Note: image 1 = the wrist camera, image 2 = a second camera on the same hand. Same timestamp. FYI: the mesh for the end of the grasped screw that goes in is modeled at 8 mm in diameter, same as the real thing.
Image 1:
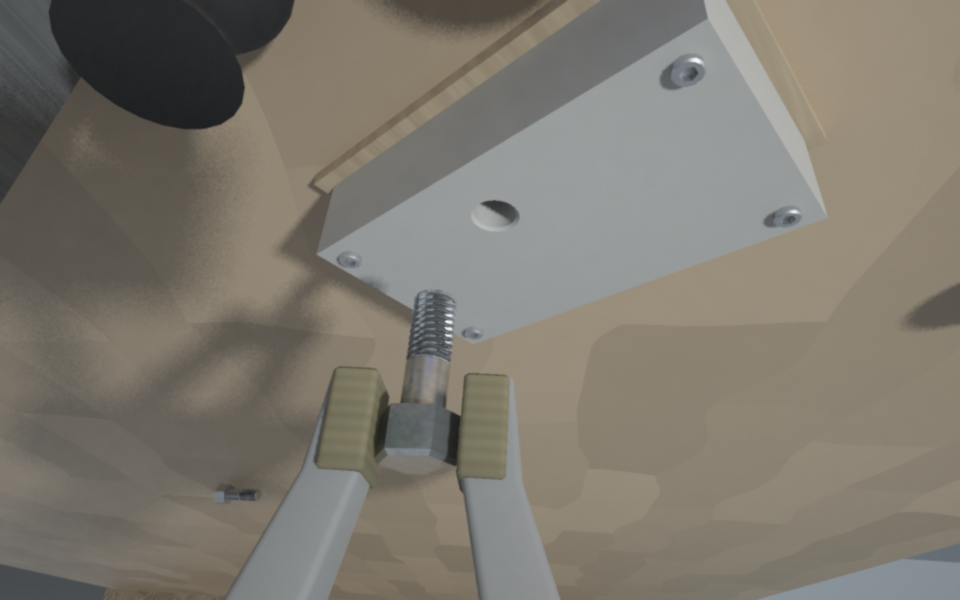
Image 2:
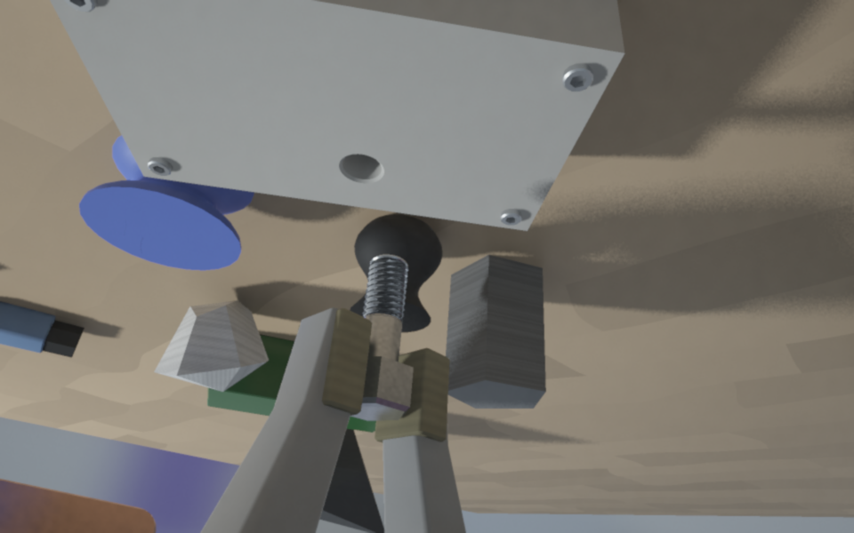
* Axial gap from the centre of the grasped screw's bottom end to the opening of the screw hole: 19 mm
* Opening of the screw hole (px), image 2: [361, 169]
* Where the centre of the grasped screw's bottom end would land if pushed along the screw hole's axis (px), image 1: [445, 219]
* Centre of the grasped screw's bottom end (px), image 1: [435, 299]
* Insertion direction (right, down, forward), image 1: [0.07, -0.85, 0.52]

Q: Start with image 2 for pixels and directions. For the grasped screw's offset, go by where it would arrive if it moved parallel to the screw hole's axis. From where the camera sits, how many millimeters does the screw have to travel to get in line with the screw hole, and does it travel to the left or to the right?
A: 9 mm, to the left
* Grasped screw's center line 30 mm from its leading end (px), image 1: [416, 462]
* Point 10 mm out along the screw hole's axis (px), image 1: [492, 257]
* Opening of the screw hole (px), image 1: [495, 216]
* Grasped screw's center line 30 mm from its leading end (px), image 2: [371, 409]
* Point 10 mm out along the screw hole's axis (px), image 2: [354, 207]

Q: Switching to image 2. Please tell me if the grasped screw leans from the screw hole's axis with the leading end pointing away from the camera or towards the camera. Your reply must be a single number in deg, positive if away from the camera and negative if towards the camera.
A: 1
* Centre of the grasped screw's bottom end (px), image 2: [389, 263]

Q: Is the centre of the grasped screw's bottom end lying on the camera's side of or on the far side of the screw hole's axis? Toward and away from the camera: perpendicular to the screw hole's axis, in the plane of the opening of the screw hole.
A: Far side
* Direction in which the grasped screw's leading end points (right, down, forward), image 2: [0.07, -0.86, 0.50]
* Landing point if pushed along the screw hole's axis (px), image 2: [399, 189]

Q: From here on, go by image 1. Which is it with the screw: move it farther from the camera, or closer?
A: Move it closer to the camera, 2 mm.

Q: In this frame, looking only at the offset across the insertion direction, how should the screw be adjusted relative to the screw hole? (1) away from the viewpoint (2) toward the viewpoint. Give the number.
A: 2
